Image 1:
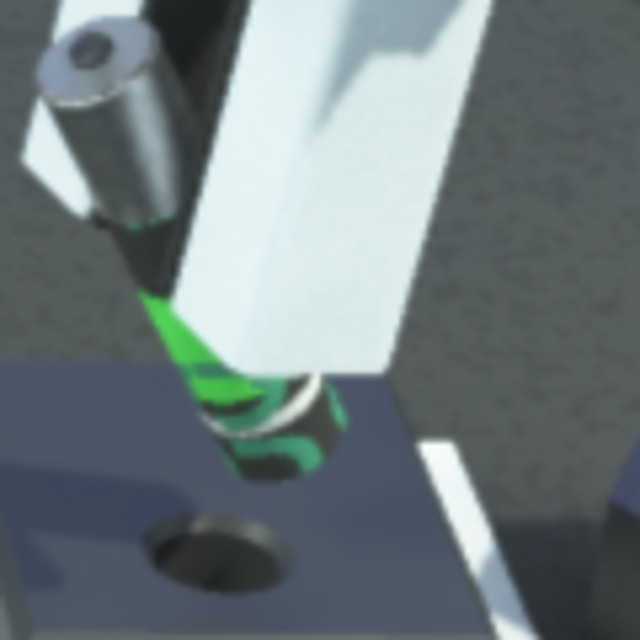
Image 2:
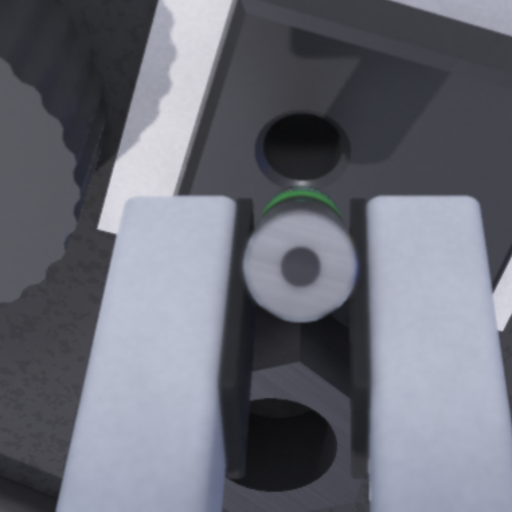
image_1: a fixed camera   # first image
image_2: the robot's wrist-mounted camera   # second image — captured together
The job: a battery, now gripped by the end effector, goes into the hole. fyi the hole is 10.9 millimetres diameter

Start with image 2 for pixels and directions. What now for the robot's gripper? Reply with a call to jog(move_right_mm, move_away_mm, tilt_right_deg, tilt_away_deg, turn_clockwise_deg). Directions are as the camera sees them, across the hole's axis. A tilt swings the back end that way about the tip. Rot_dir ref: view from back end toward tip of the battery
jog(-0.2, -5.1, 0, 30, 0)
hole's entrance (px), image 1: (218, 553)
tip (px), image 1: (286, 441)
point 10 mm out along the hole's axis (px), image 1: (232, 450)
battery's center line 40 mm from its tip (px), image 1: (112, 93)
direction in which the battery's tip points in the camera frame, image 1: [0.41, 0.69, 0.60]
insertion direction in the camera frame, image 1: [-0.08, 0.87, 0.49]
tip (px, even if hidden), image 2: (301, 225)
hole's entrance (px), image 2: (302, 151)
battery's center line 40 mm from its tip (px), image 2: (300, 260)
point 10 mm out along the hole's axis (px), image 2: (301, 192)
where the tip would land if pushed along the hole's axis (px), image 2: (302, 183)
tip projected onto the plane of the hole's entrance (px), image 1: (271, 544)
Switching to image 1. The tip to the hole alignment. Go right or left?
left
